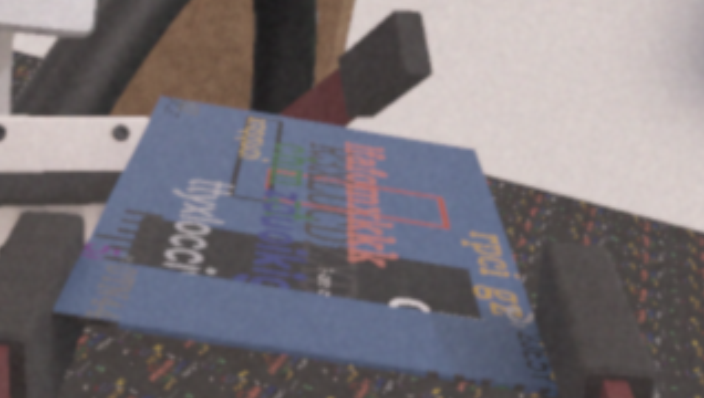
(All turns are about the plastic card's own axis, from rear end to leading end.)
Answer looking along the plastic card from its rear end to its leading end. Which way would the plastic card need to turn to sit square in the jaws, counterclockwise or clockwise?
counterclockwise
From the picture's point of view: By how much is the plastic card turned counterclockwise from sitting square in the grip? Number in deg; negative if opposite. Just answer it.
-6
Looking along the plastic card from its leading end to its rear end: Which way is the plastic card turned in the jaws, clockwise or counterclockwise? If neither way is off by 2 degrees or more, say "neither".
counterclockwise
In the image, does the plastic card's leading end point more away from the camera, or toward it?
away
